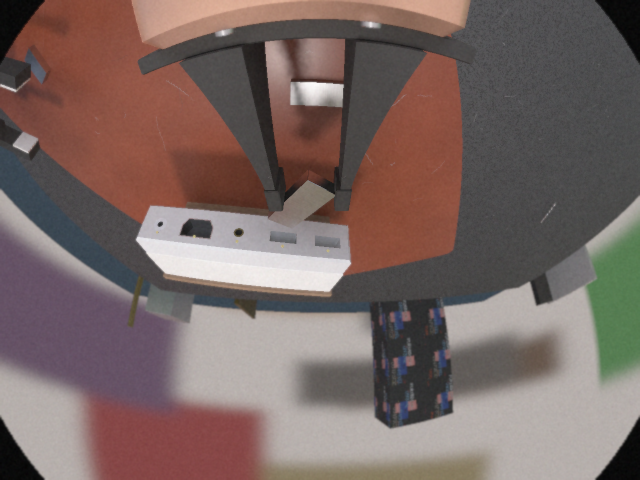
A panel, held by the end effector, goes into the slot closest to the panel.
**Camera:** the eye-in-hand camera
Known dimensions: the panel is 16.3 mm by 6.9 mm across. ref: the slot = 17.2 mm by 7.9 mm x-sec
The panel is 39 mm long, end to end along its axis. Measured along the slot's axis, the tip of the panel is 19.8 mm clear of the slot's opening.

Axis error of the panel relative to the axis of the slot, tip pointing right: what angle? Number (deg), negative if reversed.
-25
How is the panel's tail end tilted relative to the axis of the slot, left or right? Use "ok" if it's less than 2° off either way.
Right
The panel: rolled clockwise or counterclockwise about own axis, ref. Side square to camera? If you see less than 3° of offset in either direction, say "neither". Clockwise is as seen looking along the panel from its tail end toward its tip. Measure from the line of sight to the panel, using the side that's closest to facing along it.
Counterclockwise
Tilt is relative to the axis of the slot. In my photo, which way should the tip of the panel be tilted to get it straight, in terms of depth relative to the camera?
Toward the camera
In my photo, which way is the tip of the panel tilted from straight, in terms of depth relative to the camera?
Away from the camera
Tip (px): [280, 219]
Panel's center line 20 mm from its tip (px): [299, 202]
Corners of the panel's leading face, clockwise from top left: [268, 209], [293, 218], [292, 228], [267, 219]
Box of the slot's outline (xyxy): [269, 230, 296, 243]
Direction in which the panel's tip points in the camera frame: [-0.61, 0.36, 0.71]
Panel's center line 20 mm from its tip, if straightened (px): [283, 196]
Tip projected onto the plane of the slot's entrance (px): [278, 236]
